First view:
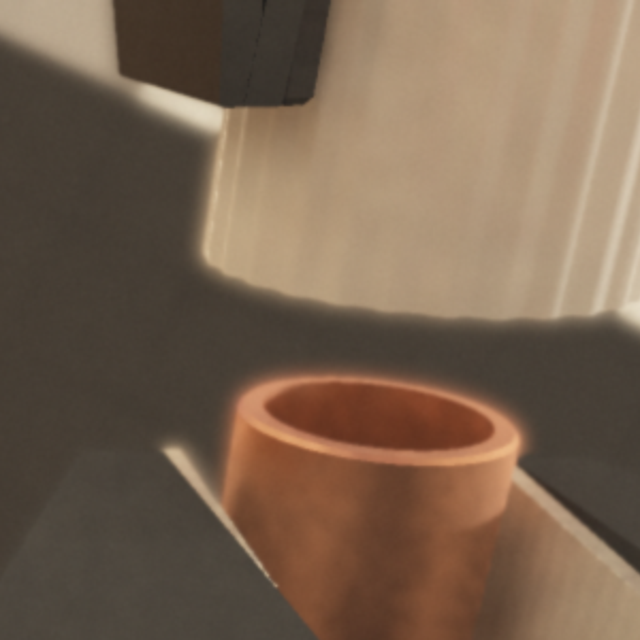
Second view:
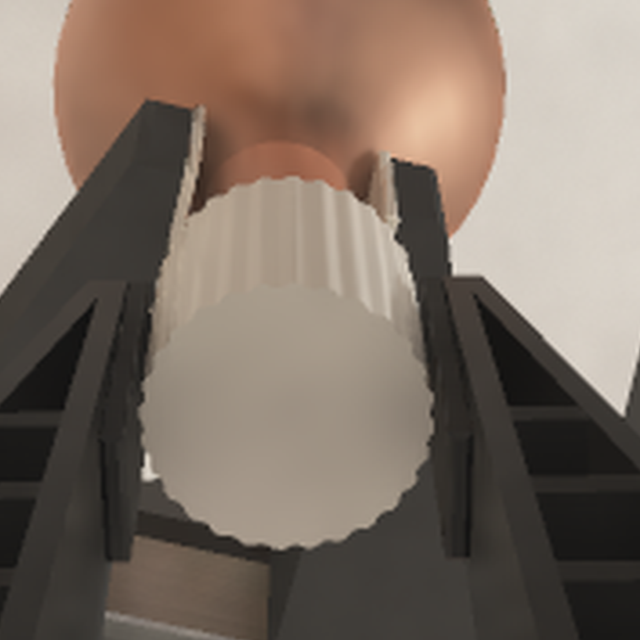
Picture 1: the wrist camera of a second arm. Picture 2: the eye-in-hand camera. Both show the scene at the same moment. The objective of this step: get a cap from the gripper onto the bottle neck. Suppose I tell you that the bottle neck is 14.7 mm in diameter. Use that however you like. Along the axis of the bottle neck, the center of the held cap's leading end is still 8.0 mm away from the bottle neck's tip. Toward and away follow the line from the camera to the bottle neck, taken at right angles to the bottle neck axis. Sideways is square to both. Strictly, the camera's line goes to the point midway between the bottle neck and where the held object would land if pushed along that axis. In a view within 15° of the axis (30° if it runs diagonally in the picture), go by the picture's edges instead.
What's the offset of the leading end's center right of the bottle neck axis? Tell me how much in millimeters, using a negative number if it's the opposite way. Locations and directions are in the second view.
0.7

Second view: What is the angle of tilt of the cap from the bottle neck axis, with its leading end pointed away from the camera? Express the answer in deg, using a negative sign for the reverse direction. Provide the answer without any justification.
1

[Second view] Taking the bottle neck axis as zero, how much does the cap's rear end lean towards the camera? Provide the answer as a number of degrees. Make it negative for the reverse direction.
1
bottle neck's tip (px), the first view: [376, 414]
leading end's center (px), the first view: [415, 268]
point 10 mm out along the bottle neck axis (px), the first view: [413, 231]
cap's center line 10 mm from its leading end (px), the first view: [454, 70]
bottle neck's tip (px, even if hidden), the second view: [278, 263]
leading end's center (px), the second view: [285, 296]
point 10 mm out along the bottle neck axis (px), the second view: [278, 307]
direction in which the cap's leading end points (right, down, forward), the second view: [0.01, -0.38, 0.93]
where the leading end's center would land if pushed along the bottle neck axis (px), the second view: [285, 262]
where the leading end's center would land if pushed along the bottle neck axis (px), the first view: [385, 412]

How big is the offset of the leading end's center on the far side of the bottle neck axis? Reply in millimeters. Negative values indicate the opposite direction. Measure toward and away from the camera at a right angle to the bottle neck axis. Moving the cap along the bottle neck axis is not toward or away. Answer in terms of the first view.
0.5
